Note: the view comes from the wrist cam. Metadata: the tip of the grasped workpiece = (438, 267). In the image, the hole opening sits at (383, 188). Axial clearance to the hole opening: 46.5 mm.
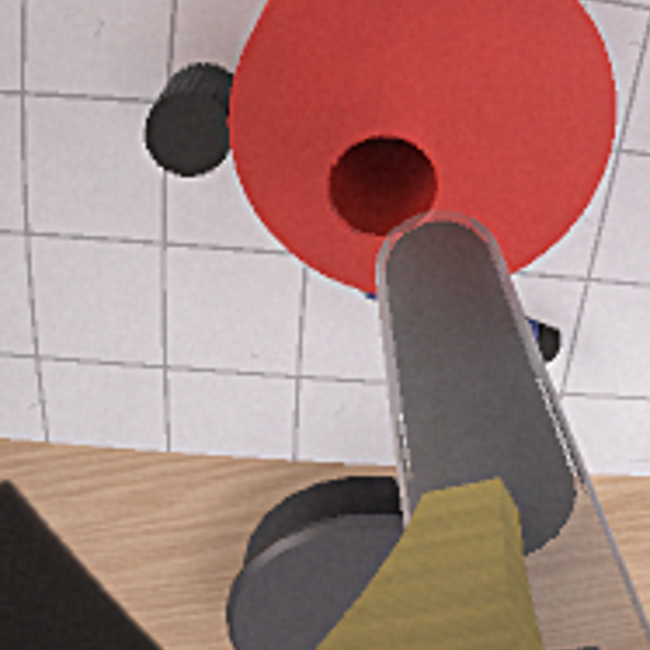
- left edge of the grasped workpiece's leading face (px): (381, 274)
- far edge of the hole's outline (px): (388, 237)
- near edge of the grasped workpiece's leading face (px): (434, 214)
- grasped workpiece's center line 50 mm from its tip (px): (476, 422)
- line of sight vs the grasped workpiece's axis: 25°
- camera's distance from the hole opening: 21.9 cm
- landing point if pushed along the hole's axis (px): (425, 169)
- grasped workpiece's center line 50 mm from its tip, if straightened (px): (464, 440)
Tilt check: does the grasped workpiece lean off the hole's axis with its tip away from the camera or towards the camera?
away
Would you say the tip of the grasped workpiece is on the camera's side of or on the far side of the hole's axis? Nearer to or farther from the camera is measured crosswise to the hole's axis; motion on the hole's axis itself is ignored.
camera's side
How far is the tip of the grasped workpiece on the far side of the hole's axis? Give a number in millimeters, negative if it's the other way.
-4
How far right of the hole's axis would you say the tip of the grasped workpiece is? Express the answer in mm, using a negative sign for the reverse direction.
+10
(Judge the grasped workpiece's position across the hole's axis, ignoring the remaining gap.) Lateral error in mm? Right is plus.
10 mm
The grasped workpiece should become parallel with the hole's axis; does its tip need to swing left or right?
right
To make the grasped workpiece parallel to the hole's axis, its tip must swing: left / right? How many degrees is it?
right, 2°
